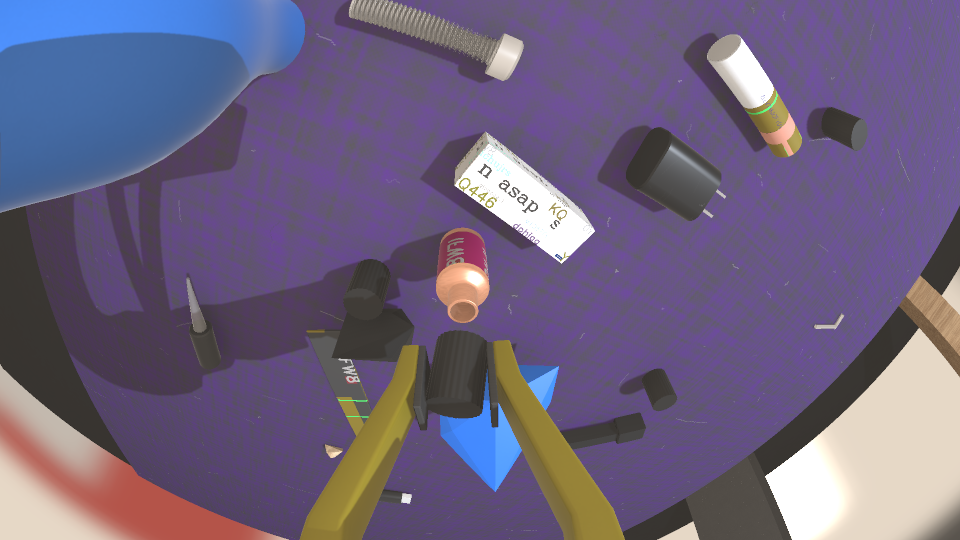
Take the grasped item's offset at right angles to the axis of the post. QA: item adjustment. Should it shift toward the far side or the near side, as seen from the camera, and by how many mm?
Near side, 4.7 mm
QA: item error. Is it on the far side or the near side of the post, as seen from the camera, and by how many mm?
Far side, 4.7 mm
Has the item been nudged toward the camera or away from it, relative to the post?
Away from it
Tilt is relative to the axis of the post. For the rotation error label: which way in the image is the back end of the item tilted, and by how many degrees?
Left, 8°
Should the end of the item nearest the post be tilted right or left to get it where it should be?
left
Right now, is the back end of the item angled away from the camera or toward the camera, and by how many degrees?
Away from the camera, 14 degrees
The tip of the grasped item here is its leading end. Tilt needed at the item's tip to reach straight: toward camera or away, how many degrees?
Away, 14°
